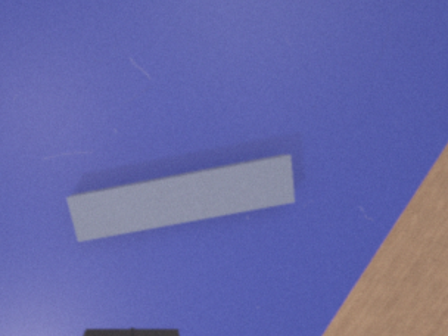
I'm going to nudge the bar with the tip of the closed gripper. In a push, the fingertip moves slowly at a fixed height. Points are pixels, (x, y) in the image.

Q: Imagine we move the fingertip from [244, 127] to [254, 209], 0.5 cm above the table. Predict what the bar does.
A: It slides, and turns clockwise by about 25° (seen from above).
